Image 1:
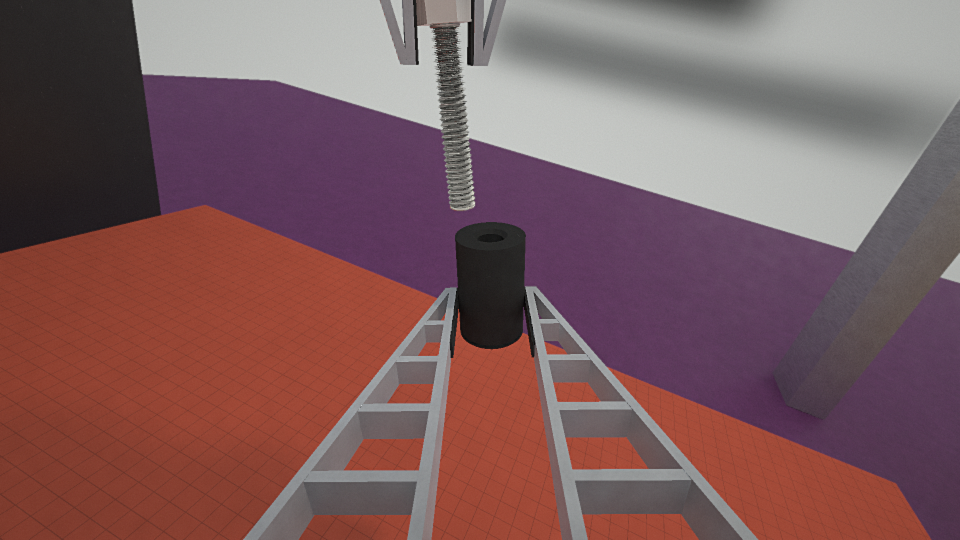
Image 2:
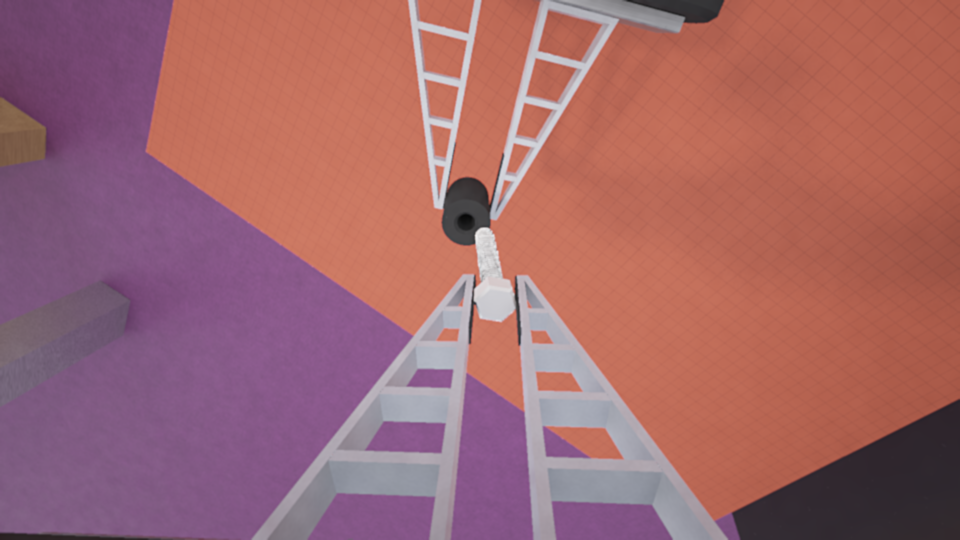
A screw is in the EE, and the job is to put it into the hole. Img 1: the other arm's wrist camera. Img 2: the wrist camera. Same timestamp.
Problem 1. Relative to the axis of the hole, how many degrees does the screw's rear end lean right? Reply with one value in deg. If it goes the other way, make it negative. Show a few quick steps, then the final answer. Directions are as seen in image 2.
Leading end at (484, 235)
50 mm back along its center line: (494, 297)
If it were straight, that would be at (486, 297)
The difference has a component of 7.8 px right
At about 3.09 px/mm, that's 7.8 / 3.09 = 2.5 mm
Its rear end leans asin(2.5 / 50) = 3° that way, so its leading end points left
Answer: 3
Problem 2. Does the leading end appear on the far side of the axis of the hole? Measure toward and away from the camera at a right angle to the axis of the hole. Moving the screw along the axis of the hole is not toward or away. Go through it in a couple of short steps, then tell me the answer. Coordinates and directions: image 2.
Image 2: leading end at (484, 235), hole at (466, 223)
Image 1: leading end at (462, 206), hole at (490, 235)
Let g be the gap along the axis, d the offset away from image 2's camera, and s the offset to the right in image 2
s ≈ 8.1 mm
In image 2 it looks 4.8 mm out along the axis: 0.37 g + 0.93 d - 0.05 s = 4.8
In image 1 it looks 8.7 mm out along the axis: 0.92 g + 0.39 d - 0.08 s = 8.7
Solving: g = 9.4 mm, d = 1.9 mm
Answer: yes
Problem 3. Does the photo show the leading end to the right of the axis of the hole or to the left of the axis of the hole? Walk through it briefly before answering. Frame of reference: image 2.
Leading end at (484, 235), hole at (466, 223)
Gap along the axis ≈ 9.5 mm
Pushed straight in, it lands at (484, 227)
Its miss has a component of 18.1 px right
Scale that way ≈ 2.24 px/mm
Offset = 18.1 / 2.24 = 8.1 mm
Answer: right
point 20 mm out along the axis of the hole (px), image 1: (489, 171)
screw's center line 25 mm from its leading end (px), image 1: (454, 120)
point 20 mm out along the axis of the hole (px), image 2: (464, 241)
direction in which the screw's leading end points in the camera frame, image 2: [-0.06, -0.47, 0.88]
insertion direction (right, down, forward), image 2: [-0.01, -0.47, 0.88]
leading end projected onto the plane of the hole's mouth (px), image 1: (463, 235)
